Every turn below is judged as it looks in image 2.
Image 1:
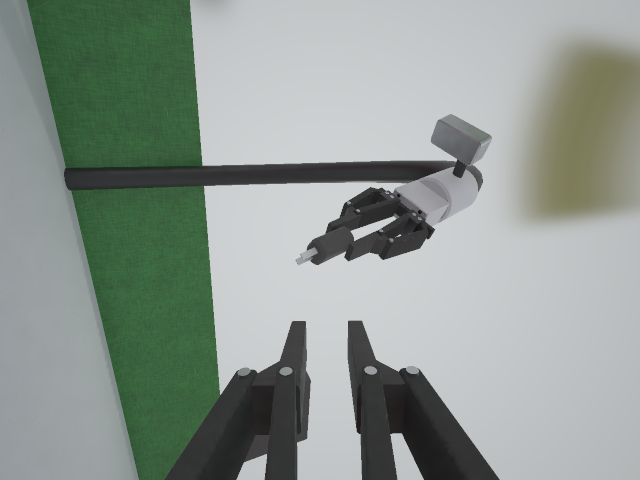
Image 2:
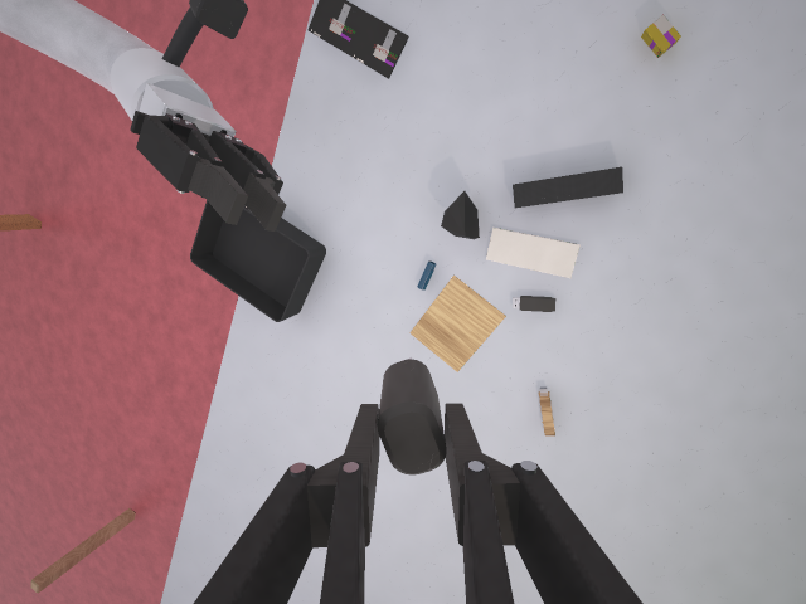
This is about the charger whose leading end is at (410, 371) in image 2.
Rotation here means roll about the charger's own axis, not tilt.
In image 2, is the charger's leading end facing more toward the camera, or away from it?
Away

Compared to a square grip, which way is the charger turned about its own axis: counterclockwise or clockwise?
Counterclockwise
